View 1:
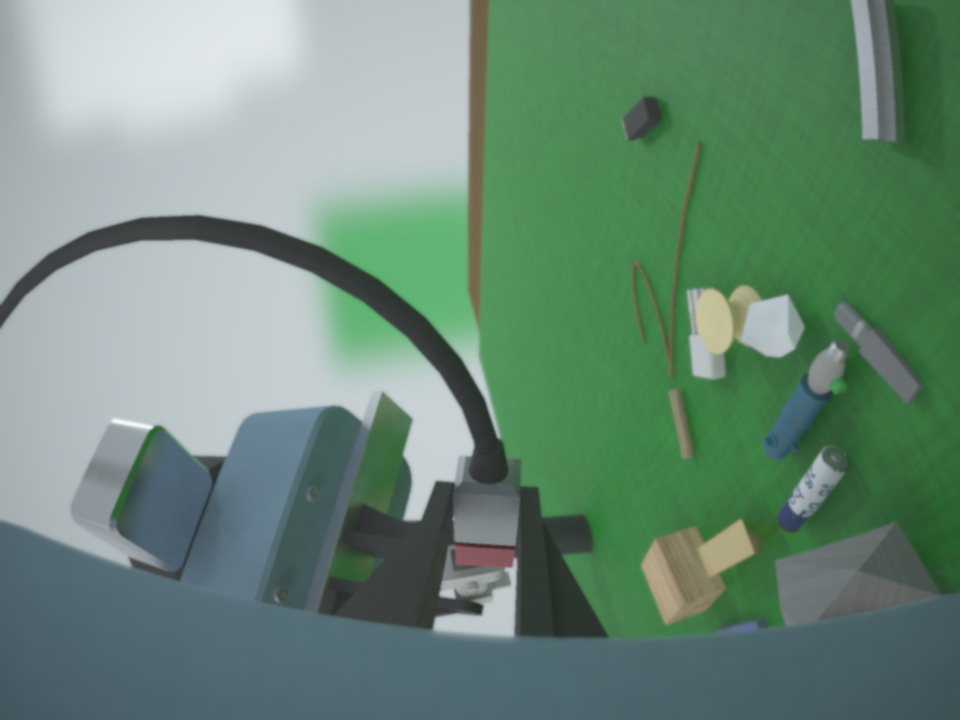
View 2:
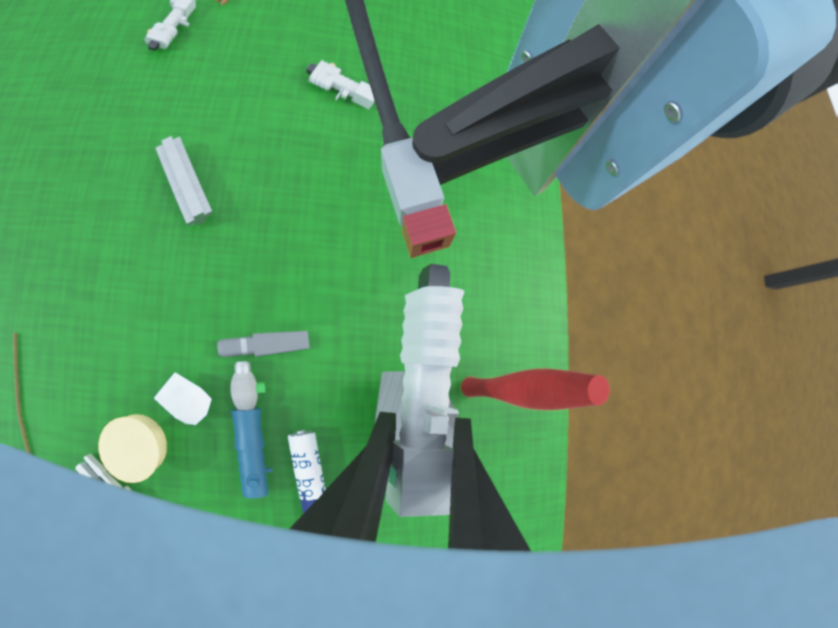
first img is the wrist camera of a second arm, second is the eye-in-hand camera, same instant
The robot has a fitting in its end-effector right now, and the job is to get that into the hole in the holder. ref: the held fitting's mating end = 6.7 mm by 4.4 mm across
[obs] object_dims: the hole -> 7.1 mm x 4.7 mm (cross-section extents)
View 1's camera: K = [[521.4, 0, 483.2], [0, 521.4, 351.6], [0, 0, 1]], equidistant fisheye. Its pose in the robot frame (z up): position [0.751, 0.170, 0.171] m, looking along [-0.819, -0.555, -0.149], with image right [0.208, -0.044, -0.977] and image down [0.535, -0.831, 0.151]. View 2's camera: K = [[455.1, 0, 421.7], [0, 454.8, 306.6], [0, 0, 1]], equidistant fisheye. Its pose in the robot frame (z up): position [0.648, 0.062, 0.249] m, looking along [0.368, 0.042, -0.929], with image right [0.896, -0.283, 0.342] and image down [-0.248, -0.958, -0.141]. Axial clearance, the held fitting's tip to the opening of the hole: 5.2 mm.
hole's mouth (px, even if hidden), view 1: (486, 548)
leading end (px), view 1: (465, 554)
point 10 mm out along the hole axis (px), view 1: (485, 573)
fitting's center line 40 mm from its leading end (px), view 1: (471, 584)
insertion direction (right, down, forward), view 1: [0.01, -0.84, -0.54]
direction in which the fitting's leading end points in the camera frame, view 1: [-0.01, -0.58, -0.82]
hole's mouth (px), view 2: (432, 246)
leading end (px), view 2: (434, 266)
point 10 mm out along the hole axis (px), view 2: (446, 290)
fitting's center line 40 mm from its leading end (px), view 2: (420, 465)
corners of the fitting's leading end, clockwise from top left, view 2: (422, 268), (431, 263), (447, 265), (438, 270)
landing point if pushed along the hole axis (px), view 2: (426, 242)
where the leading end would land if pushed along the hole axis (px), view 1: (465, 540)
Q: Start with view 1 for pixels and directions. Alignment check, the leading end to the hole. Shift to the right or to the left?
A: right
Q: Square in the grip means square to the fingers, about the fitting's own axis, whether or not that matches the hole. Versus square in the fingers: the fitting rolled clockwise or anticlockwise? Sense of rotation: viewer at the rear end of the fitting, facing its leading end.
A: clockwise
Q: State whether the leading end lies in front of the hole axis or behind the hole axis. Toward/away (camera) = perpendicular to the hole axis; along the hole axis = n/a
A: behind
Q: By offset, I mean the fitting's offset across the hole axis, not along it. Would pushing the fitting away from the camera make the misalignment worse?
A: Yes
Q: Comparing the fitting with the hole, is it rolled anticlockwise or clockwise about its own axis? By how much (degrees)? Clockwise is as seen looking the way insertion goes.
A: clockwise, 15.4°
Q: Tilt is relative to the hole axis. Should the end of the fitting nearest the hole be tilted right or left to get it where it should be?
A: right
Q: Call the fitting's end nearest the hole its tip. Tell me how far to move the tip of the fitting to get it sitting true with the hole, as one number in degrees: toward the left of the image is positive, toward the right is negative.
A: -1.6°
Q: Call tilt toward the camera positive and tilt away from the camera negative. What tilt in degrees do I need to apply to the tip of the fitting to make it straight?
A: -21.8°
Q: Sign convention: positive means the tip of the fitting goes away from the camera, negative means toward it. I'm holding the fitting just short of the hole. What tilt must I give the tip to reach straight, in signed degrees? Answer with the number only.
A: 21.8
